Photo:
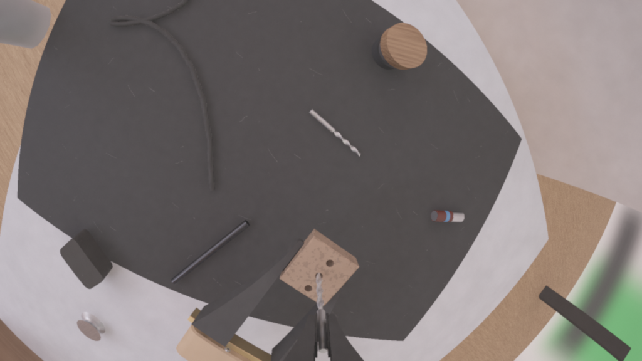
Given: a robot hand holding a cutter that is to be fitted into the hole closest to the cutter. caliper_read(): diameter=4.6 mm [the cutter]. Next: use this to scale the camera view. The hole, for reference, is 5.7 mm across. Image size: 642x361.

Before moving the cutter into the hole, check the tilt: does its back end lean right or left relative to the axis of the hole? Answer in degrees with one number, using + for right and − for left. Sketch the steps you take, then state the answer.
Leading end at (319, 274)
50 mm back along its center line: (321, 327)
If it were straight, that would be at (320, 316)
The difference has a component of 1.4 px right
At about 1.89 px/mm, that's 1.4 / 1.89 = 0.7 mm
Its back end leans asin(0.7 / 50) = 1° that way, so its leading end points left
So: +1

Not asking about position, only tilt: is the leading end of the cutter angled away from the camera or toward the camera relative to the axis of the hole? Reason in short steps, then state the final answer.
If it were straight, the cutter would be seen about 27° from end-on
It's seen about 37° from end-on
Its back end leans 37 - 27 = 10° away from the camera, so its leading end points toward the camera
So: Toward

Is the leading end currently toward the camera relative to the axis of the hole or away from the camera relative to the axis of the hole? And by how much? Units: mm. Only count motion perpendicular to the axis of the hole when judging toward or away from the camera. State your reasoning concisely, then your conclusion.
Leading end at (319, 274), hole at (318, 276)
Gap along the axis ≈ 2.3 mm
Pushed straight in, it lands at (318, 273)
Its miss has a component of 2.7 px toward the camera
Scale that way ≈ 1.23 px/mm
Offset = 2.7 / 1.23 = 2.2 mm
So: Toward, 2.2 mm

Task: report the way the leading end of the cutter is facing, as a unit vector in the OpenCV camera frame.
[-0.03, -0.27, 0.96]
